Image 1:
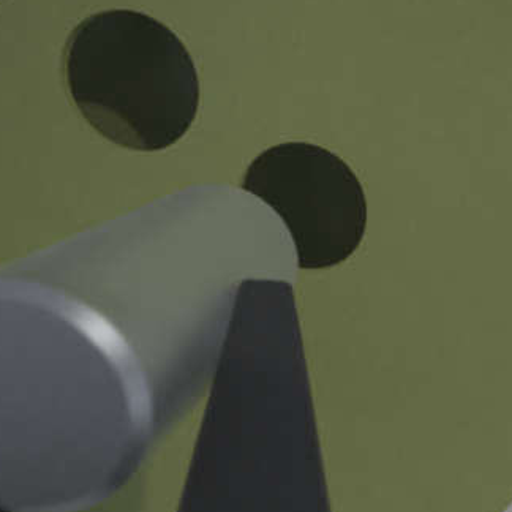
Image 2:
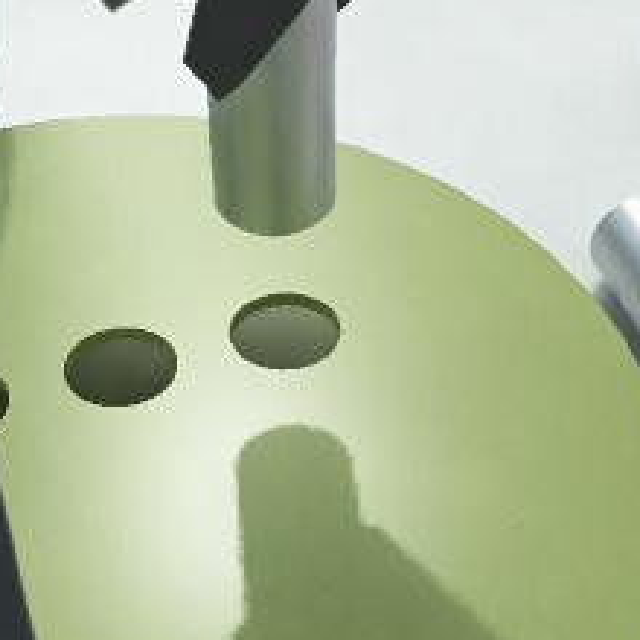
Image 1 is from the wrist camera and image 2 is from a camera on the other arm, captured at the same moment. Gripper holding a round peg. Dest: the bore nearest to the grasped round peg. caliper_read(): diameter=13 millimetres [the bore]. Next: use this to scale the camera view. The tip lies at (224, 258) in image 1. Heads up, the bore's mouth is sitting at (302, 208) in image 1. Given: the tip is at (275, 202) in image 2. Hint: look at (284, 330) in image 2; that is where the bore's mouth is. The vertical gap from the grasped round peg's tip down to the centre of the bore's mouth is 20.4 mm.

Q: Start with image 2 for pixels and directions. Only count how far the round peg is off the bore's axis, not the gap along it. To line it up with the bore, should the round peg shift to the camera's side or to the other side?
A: the other side
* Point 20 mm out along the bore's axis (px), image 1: (257, 241)
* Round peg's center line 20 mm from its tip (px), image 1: (149, 312)
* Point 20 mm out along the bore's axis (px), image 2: (280, 186)
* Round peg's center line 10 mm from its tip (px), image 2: (272, 117)
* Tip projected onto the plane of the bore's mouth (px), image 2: (279, 349)
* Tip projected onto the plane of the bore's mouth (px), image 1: (275, 222)
